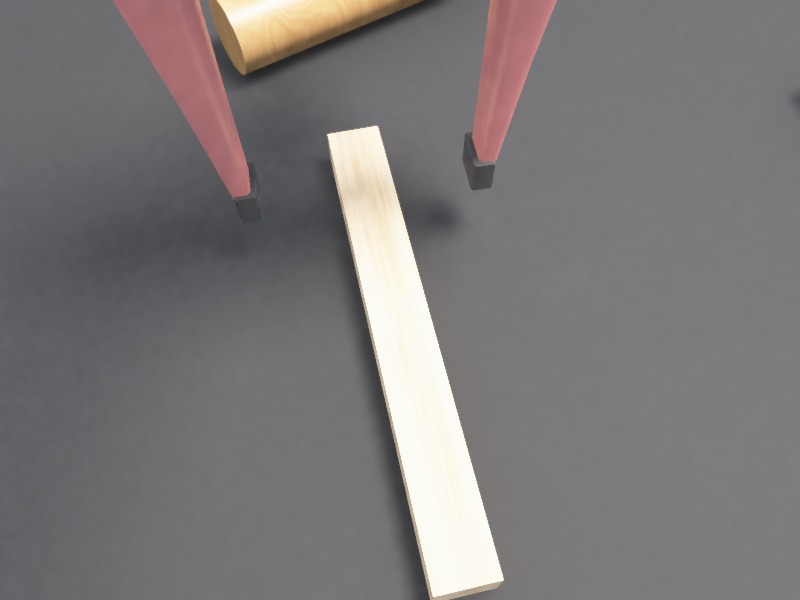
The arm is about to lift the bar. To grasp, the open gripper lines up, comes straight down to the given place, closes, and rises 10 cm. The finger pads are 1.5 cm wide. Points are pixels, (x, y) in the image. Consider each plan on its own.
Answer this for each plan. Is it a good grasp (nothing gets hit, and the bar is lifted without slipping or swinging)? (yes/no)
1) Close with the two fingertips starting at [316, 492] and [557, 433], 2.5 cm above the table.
no
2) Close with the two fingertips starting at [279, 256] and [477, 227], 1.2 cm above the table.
yes
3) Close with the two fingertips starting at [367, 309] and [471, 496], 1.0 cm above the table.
no
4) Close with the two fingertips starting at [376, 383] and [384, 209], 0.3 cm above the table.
no
